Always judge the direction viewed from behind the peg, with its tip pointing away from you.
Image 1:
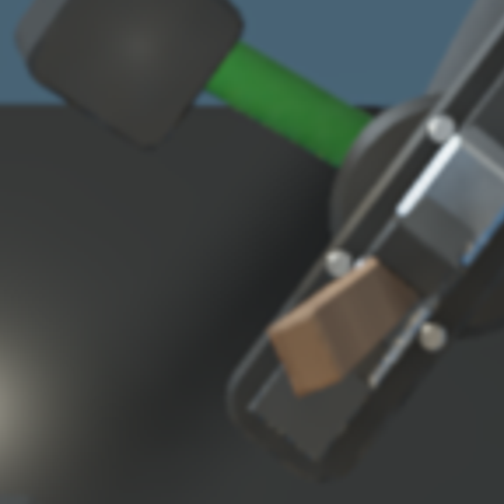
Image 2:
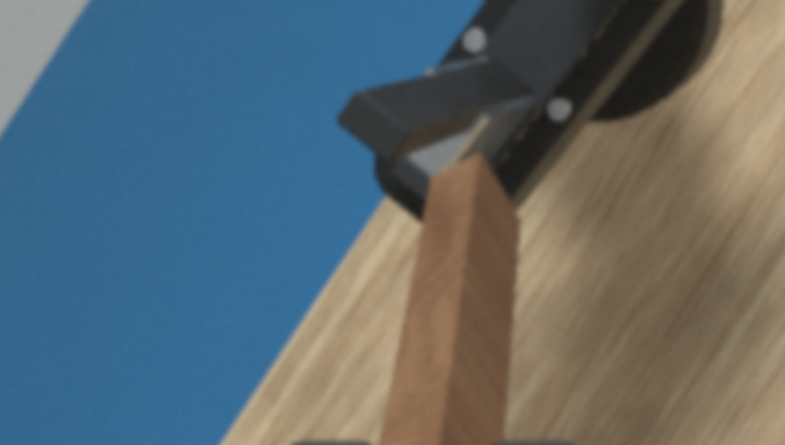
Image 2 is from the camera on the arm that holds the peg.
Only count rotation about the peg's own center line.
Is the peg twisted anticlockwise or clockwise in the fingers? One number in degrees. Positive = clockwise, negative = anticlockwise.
-29
